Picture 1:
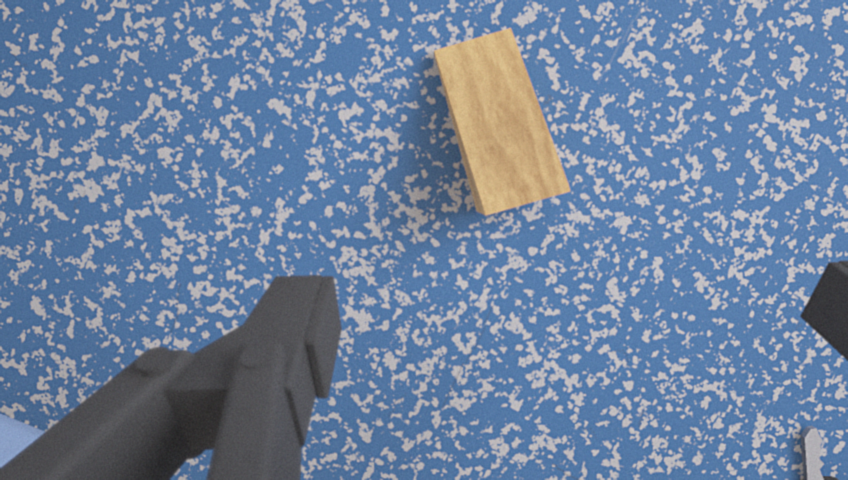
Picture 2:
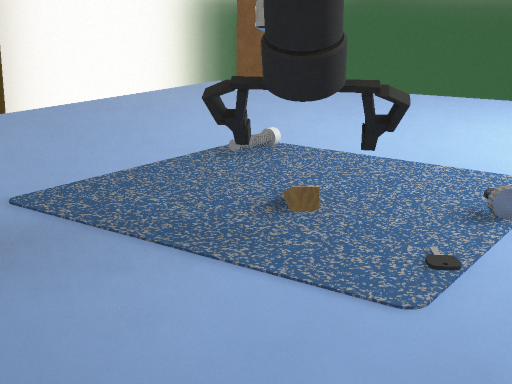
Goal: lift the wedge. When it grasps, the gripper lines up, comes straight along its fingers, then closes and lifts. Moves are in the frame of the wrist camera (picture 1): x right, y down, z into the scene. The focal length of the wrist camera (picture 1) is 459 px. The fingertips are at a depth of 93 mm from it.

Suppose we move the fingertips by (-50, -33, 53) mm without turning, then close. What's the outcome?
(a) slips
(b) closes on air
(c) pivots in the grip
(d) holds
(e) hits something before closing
e

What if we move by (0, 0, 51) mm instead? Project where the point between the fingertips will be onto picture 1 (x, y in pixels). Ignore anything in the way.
(521, 276)

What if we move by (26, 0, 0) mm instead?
(701, 296)
